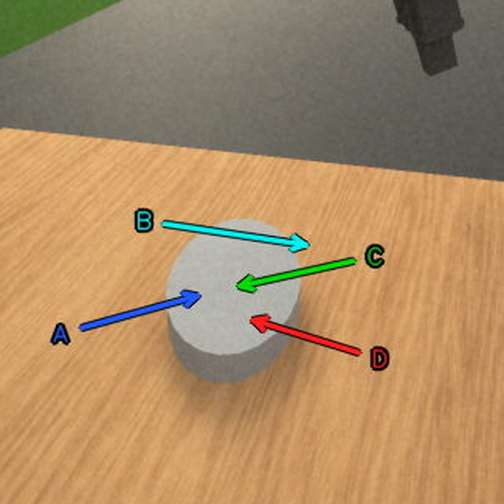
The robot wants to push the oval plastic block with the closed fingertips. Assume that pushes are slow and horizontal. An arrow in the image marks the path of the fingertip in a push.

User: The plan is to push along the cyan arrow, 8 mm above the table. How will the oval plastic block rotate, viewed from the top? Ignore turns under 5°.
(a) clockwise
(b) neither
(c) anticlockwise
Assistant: a
